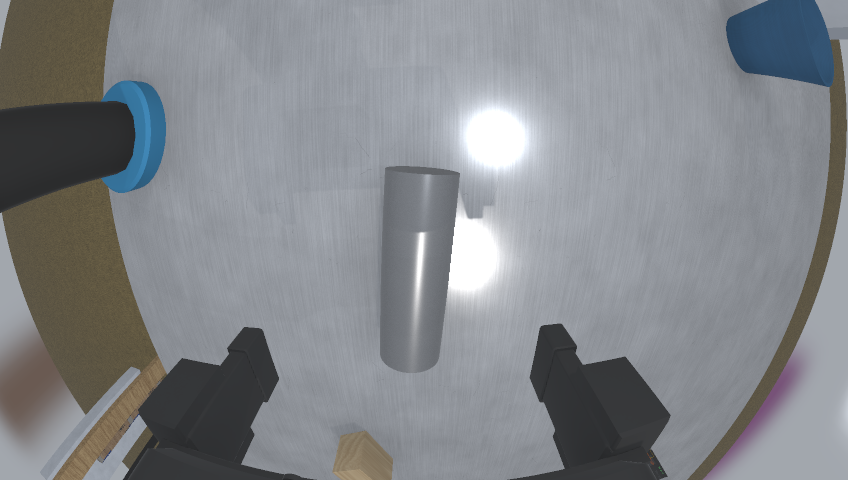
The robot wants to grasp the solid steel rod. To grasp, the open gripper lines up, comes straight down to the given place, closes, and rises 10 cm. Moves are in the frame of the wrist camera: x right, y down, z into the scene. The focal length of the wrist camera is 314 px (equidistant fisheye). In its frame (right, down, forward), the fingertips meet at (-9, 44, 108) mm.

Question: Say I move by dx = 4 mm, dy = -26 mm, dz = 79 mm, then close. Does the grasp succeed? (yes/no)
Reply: yes
